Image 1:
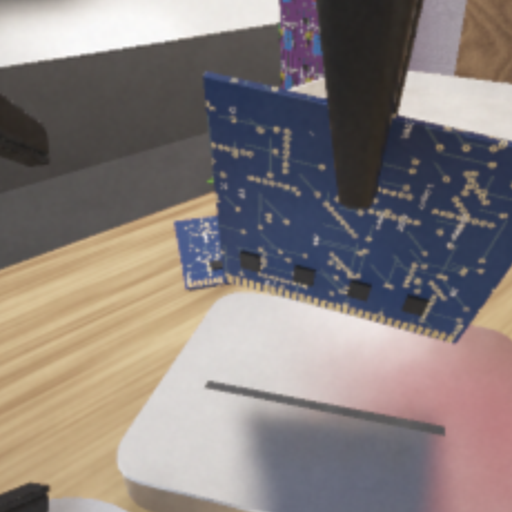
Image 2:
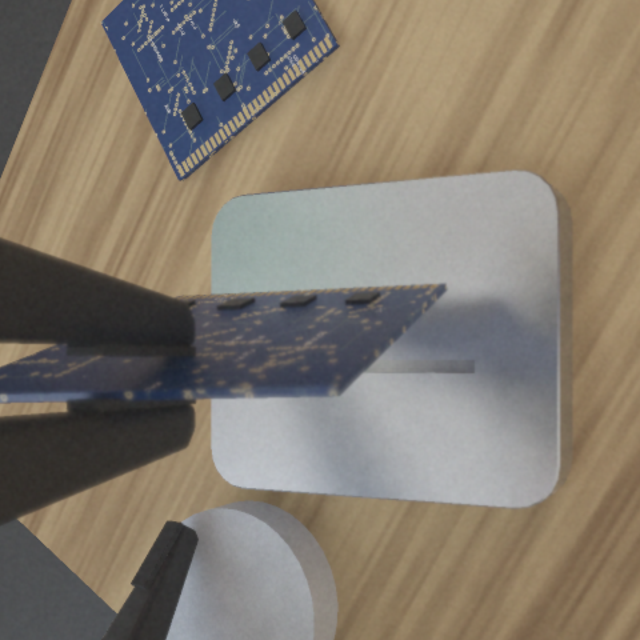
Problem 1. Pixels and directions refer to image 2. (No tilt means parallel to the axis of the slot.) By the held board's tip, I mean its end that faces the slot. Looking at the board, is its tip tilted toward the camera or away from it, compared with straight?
away
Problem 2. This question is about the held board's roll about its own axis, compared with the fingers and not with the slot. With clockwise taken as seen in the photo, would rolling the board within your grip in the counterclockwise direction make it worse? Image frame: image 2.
Yes
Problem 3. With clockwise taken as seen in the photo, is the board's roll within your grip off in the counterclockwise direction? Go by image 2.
Yes
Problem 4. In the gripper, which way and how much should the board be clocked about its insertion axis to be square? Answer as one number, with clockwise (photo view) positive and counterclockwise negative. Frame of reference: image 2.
2°
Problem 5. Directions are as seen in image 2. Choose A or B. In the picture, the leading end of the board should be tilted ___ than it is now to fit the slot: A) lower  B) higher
A
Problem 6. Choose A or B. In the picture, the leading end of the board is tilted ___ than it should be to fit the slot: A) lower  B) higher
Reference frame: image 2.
B
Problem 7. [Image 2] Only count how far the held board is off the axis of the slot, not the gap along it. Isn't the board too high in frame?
Yes
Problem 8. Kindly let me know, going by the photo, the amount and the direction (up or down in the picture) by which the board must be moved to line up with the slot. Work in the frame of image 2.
Down, 17 mm
